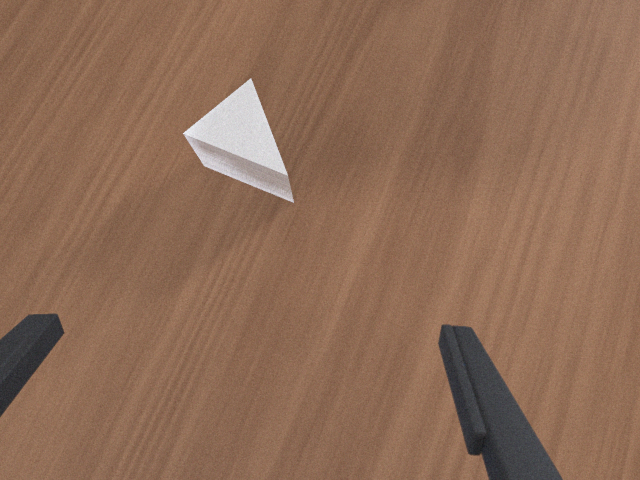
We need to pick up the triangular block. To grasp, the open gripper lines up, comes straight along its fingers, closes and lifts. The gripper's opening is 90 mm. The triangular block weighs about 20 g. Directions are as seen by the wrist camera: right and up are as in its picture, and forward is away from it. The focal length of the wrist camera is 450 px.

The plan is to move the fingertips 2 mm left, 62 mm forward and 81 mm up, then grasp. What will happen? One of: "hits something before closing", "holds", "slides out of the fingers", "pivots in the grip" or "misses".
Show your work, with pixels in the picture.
Open fingertips: (151, 77) and (390, 81)
Their height above the table: 39 mm
Way in: clear.
Between the pads: nothing. They close 8 mm to the side of it.
Answer: misses
